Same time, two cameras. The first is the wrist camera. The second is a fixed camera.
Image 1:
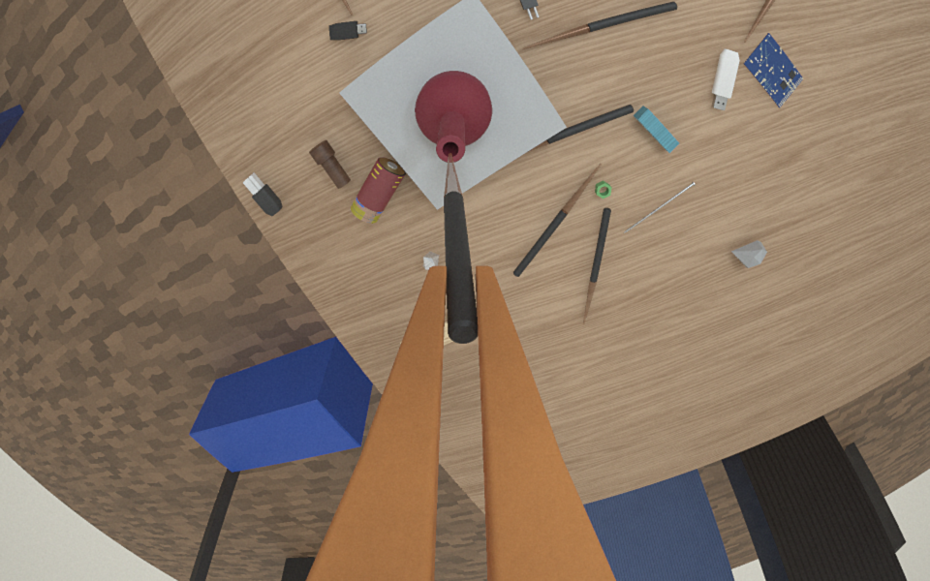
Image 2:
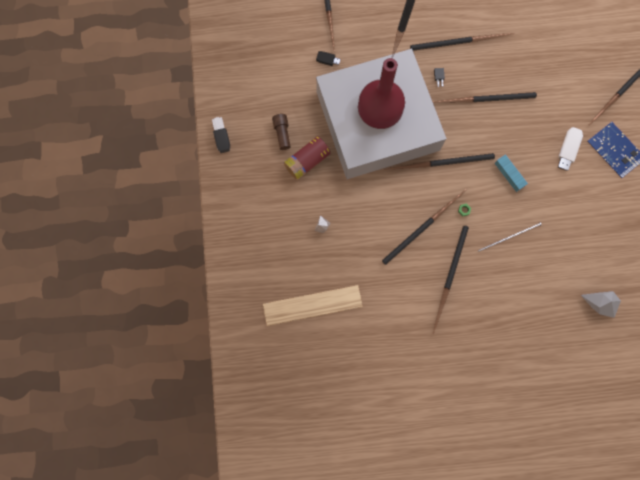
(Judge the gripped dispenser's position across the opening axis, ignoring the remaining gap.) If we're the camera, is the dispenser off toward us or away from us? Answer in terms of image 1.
toward us

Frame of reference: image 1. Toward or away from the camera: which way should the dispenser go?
Away from the camera

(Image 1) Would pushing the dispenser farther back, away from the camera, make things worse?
No

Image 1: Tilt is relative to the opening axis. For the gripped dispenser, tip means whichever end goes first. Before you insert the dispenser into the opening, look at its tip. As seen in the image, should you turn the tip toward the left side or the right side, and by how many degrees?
The right side, 3 degrees
